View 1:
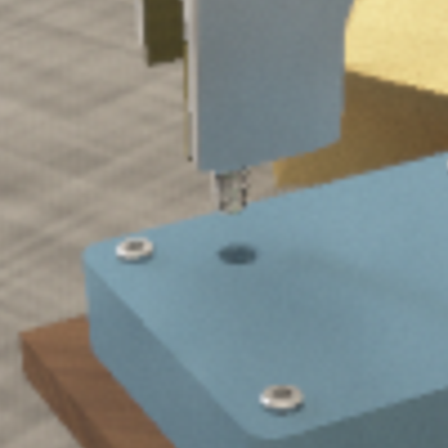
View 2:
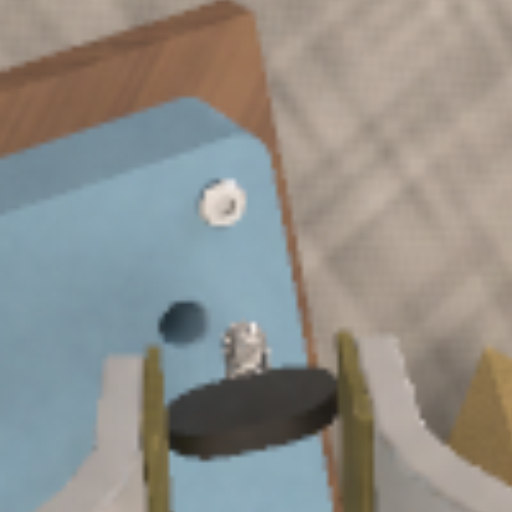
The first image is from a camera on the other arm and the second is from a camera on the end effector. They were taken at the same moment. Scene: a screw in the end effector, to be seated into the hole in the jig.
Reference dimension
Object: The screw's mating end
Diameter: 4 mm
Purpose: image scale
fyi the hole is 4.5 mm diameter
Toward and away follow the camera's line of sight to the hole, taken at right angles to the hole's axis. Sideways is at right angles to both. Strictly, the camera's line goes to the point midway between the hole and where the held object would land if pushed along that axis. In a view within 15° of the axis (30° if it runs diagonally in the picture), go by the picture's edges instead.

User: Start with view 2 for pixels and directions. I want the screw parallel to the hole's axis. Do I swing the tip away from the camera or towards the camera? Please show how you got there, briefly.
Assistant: Tip at (244,340)
20 mm back along its center line: (253,436)
If it were straight, that would be at (346,438)
The difference has a component of 55.9 px towards the camera
At about 10.05 px/mm, that's 55.9 / 10.05 = 5.6 mm
Its back end leans asin(5.6 / 20) = 16° that way, so its tip points away from the camera
Answer: Towards
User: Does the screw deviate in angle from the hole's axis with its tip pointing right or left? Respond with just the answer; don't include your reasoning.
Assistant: Right
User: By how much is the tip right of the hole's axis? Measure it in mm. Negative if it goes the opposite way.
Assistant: 2.8
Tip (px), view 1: (230,202)
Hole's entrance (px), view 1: (239,254)
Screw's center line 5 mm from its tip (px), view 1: (230,172)
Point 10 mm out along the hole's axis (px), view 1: (235,175)
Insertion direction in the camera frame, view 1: [0.01, 0.83, 0.55]
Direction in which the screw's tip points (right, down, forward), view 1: [-0.05, 0.57, 0.82]
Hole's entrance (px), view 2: (184,325)
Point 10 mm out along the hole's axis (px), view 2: (228,370)
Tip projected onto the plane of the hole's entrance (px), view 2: (223,320)
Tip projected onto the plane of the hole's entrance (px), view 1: (232,239)
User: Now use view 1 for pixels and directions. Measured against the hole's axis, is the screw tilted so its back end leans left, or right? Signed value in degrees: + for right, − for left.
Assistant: 2
